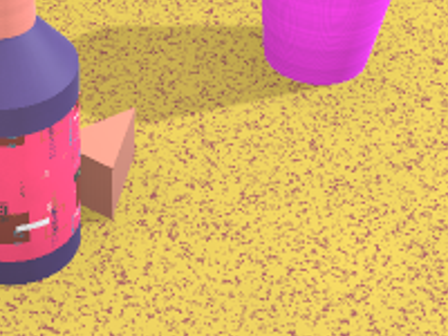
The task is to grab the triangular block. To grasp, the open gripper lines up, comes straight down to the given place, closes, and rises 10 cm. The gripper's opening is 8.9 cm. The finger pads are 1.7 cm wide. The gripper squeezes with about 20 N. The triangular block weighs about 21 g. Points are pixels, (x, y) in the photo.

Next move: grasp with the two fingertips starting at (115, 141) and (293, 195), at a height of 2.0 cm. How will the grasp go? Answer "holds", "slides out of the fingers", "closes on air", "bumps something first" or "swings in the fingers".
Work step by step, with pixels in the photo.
Way in: a finger hits the triangular block at (91, 126).
Answer: bumps something first
